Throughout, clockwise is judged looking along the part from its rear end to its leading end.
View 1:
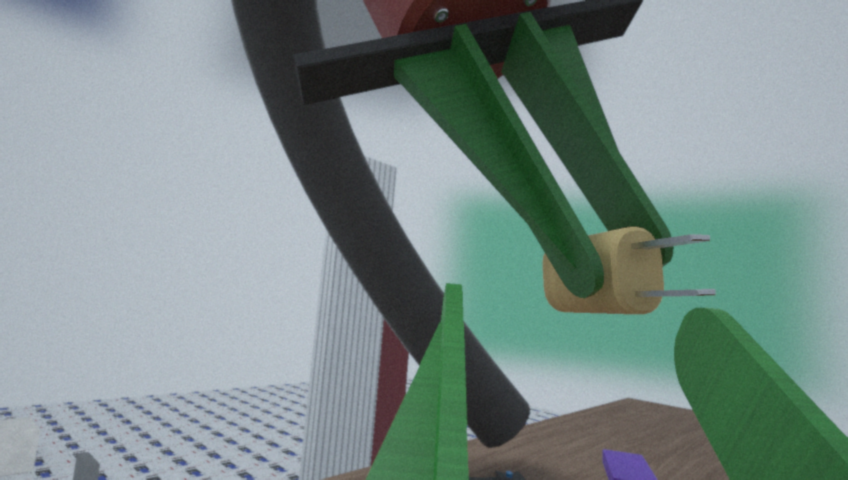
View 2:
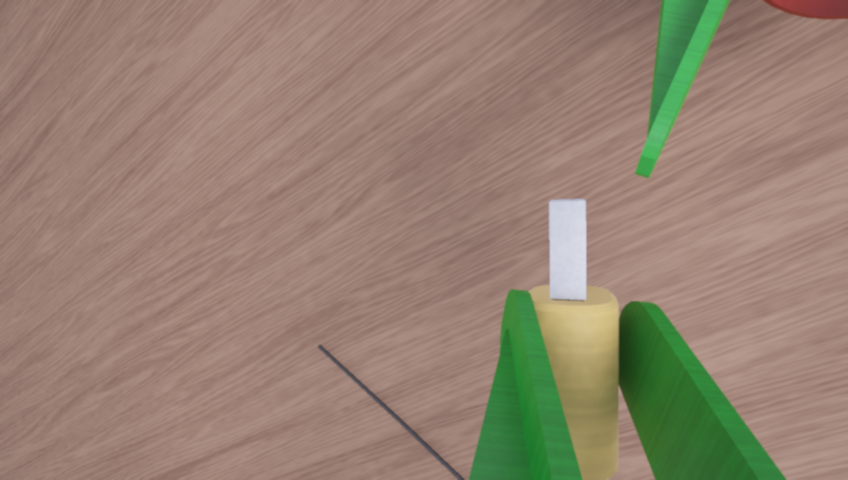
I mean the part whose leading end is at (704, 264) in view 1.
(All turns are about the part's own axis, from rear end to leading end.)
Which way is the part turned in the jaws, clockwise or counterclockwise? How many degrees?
counterclockwise, 17°
